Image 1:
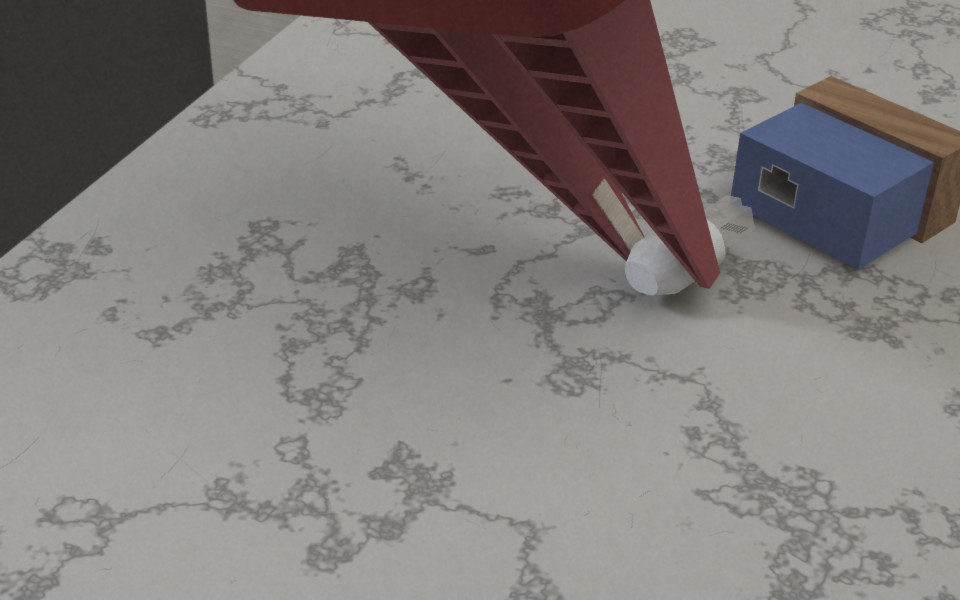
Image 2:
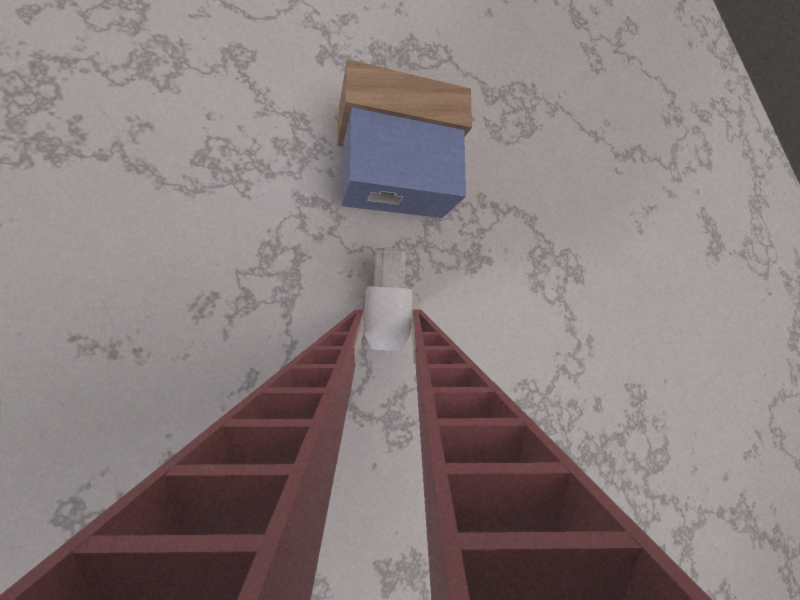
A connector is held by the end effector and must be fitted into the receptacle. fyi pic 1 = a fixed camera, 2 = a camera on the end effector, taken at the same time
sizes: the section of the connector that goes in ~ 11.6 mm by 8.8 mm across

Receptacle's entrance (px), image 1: (778, 187)
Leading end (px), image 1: (737, 213)
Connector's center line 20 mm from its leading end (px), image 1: (688, 246)
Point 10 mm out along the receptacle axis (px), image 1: (755, 199)
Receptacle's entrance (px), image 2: (385, 198)
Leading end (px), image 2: (391, 249)
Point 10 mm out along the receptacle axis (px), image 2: (384, 222)
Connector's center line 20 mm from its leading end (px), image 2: (388, 301)
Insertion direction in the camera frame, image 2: [0.00, -0.99, 0.15]
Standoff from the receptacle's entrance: 21.3 mm
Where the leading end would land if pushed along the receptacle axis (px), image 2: (391, 198)
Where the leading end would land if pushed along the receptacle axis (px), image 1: (785, 187)
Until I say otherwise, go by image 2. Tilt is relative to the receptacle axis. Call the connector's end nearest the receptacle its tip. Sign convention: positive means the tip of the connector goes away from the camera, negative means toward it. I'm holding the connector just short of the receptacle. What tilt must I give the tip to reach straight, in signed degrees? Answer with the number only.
7
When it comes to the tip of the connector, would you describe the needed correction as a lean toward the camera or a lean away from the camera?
Away
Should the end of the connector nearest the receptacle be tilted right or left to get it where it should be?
left
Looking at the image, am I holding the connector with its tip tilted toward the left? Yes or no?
No
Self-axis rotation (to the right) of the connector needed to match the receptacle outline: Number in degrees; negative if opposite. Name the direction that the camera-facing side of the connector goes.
16
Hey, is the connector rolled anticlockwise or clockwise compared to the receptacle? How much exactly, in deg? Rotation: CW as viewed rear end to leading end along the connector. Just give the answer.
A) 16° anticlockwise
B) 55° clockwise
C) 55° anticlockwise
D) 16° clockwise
A
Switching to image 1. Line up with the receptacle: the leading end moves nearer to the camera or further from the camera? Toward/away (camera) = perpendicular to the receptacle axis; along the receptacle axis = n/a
Further
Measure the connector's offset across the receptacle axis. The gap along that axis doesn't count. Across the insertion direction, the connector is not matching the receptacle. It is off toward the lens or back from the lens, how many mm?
Toward the lens, 2.4 mm.
